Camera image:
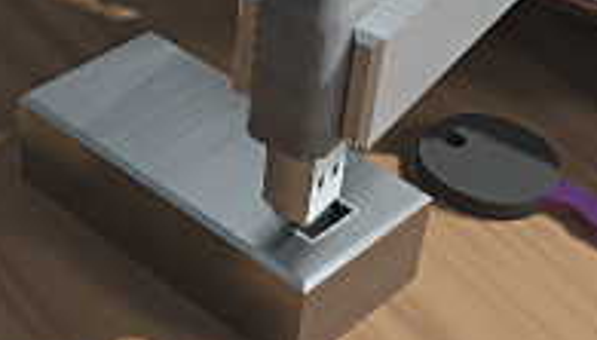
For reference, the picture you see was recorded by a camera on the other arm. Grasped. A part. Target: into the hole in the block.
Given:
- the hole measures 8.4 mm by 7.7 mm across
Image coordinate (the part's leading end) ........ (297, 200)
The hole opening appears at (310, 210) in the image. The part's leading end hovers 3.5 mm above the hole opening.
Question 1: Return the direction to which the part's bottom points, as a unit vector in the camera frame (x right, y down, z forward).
[-0.07, 0.72, 0.69]
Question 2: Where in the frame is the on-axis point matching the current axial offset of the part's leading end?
(313, 189)
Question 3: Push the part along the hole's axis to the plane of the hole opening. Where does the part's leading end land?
(295, 221)
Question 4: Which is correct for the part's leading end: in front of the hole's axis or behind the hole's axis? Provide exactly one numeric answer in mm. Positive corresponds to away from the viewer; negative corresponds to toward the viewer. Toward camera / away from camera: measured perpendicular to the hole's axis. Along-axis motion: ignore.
-2.5
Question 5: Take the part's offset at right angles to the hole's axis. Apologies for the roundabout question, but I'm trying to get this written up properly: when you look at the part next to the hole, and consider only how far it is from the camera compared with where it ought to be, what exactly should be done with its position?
Move it farther from the camera
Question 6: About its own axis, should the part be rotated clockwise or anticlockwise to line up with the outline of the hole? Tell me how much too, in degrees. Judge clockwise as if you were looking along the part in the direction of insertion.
clockwise, 10°
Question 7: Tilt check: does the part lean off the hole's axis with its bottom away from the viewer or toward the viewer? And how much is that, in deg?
0°
